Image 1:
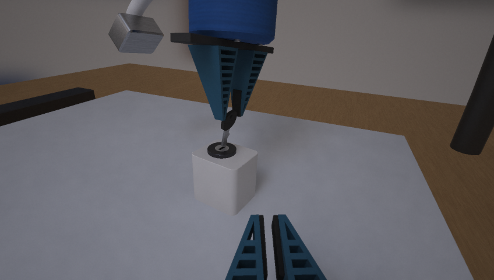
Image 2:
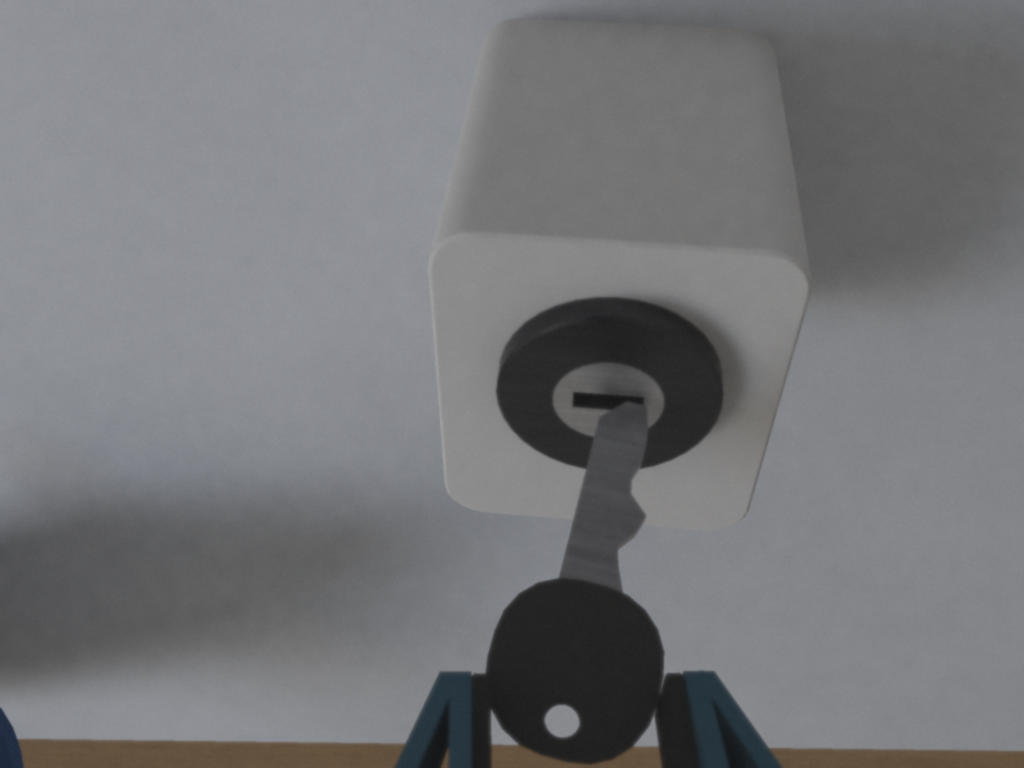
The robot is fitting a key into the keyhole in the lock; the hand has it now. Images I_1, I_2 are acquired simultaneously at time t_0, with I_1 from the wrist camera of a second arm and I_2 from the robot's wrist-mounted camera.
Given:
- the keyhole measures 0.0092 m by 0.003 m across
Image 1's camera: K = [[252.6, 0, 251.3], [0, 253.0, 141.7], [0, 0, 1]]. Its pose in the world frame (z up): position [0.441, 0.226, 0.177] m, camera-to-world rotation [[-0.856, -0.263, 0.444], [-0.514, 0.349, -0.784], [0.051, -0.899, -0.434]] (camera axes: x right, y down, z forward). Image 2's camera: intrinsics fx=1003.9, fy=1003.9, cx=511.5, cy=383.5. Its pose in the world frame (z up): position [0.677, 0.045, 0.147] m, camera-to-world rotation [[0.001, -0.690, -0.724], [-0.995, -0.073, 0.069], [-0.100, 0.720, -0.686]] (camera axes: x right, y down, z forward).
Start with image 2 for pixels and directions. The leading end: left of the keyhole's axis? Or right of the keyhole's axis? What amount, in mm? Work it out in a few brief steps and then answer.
Leading end at (636, 407), keyhole at (608, 401)
Gap along the axis ≈ 0.7 mm
Pushed straight in, it lands at (636, 403)
Its miss has a component of 28.0 px right
Scale that way ≈ 7.73 px/mm
Offset = 28.0 / 7.73 = 3.6 mm
Answer: 3.6 mm right
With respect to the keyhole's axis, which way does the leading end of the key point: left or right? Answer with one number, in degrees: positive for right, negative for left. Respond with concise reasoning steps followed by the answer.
Leading end at (636, 407)
30 mm back along its center line: (583, 632)
If it were straight, that would be at (631, 609)
The difference has a component of 48.3 px left
At about 8.9 px/mm, that's 48.3 / 8.9 = 5.4 mm
Its back end leans asin(5.4 / 30) = 10° that way, so its leading end points right
Answer: 10
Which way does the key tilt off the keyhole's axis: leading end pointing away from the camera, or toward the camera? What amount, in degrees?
16° toward
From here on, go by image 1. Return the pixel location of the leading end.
(224, 146)
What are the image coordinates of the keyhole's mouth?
(221, 148)
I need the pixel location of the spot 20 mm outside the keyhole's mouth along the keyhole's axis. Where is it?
(221, 130)
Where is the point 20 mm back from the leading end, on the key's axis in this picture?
(226, 131)
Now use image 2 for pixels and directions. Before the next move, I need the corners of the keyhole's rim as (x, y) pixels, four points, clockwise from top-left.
(573, 391), (644, 396), (642, 412), (572, 406)
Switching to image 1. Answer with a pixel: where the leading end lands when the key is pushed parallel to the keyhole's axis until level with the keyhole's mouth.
(224, 146)
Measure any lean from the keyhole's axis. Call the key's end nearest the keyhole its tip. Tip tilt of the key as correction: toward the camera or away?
As correction, the tip should be tilted 18° toward the camera.
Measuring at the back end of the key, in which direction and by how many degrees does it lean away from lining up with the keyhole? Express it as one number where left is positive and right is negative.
-8°
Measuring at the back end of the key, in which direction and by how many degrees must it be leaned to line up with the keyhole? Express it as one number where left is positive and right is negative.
+8°
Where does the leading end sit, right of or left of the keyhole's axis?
Right
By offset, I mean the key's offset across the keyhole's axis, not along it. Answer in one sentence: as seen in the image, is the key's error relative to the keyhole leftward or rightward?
Its error is rightward.
